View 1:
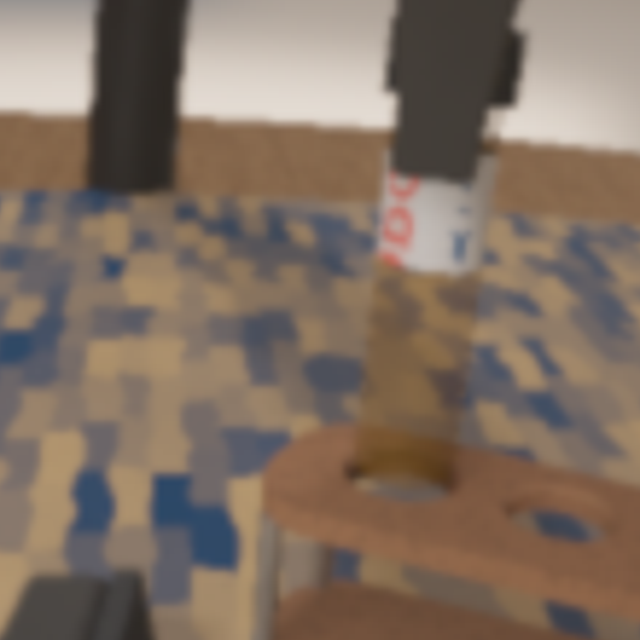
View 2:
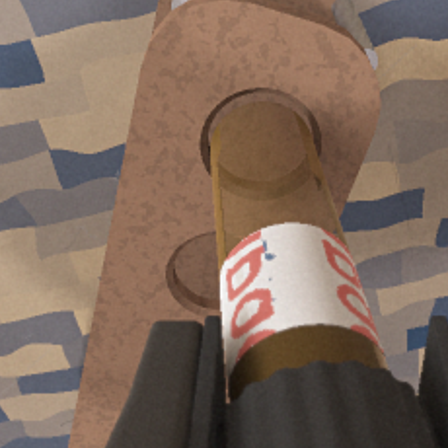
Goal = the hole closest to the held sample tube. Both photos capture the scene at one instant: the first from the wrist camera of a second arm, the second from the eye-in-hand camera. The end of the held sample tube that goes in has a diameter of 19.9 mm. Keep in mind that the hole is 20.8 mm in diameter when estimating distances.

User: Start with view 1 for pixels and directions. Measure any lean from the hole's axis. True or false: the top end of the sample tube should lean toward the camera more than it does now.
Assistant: True

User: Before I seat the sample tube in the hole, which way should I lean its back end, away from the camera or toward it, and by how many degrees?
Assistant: Toward the camera, by 3 degrees.
